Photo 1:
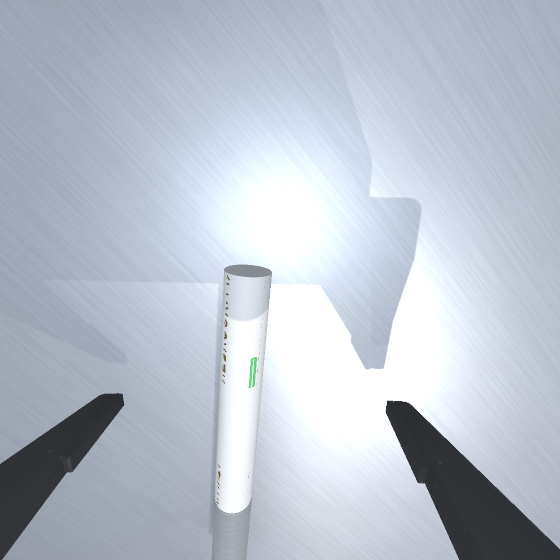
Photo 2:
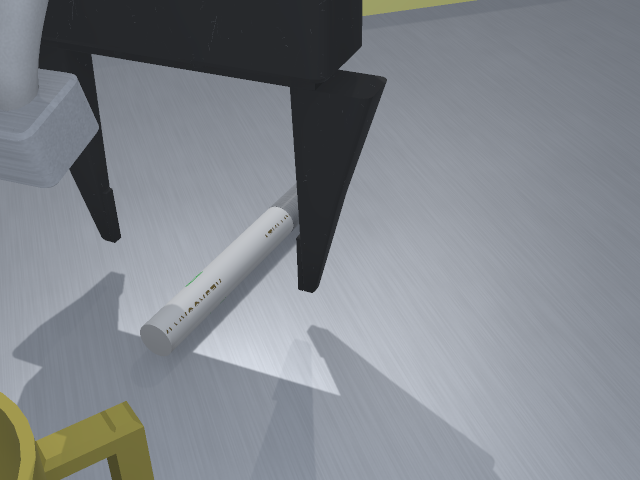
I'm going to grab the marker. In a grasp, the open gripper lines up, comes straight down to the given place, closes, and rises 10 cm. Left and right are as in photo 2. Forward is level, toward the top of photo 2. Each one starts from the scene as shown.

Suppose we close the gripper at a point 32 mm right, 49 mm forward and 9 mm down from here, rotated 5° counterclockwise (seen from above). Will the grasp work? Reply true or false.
true

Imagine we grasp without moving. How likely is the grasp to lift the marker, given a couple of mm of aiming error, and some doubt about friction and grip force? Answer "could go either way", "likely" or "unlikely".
unlikely

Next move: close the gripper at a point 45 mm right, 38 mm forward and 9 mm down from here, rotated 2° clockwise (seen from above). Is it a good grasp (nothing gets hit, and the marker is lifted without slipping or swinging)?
Yes

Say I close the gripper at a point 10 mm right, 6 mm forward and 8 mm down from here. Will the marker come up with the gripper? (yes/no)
yes

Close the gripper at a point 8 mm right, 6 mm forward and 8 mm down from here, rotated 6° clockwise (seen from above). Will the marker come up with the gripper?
Yes.

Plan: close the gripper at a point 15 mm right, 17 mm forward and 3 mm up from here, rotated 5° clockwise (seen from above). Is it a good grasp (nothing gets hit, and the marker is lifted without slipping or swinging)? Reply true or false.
false

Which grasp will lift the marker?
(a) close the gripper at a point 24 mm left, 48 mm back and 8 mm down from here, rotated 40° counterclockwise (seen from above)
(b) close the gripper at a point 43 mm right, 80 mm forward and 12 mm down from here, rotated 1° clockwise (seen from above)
(b)

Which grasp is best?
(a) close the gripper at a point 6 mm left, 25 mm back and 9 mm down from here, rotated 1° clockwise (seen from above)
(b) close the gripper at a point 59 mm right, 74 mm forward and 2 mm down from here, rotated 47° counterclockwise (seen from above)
(a)
